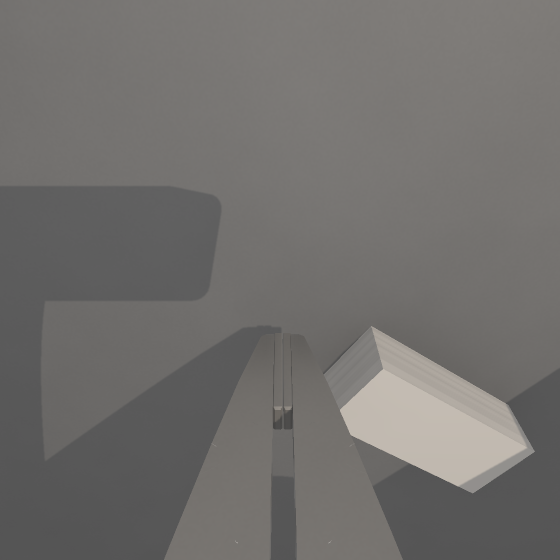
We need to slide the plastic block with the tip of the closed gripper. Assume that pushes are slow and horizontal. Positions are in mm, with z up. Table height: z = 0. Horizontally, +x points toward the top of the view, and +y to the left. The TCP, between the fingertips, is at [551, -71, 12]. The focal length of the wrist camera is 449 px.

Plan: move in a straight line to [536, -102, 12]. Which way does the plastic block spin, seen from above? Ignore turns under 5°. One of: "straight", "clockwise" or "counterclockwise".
clockwise
